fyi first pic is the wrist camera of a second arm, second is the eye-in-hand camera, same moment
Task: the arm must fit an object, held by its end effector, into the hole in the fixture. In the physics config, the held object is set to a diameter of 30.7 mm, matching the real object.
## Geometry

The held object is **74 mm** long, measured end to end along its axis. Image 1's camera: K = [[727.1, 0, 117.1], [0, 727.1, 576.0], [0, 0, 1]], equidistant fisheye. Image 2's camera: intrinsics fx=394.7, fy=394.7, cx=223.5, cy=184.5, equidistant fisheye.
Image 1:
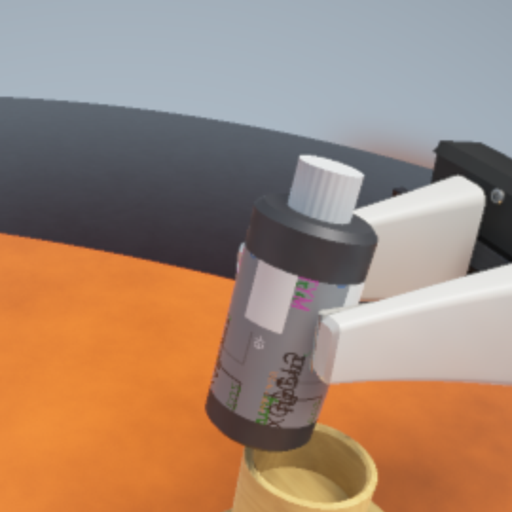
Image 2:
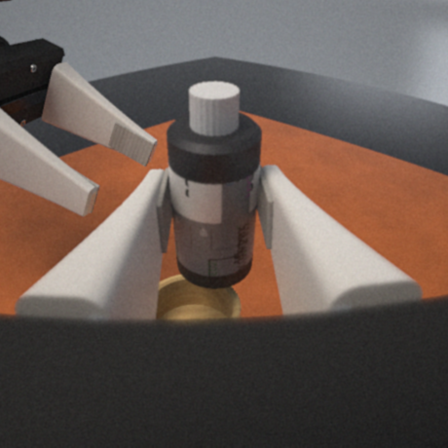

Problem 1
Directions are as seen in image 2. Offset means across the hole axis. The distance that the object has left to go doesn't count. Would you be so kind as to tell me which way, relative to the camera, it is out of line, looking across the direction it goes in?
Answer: Away from the camera
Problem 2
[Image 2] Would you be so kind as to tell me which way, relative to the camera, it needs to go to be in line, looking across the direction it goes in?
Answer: Toward the camera
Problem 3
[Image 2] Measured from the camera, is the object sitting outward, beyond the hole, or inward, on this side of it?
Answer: Outward
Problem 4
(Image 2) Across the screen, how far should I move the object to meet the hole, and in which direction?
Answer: 10.2 mm to the left
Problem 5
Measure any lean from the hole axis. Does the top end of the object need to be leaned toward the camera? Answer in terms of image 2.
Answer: No
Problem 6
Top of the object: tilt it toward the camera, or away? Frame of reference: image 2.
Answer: Away
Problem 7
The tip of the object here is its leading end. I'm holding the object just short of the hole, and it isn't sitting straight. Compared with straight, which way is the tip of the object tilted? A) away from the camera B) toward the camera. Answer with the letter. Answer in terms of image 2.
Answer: A
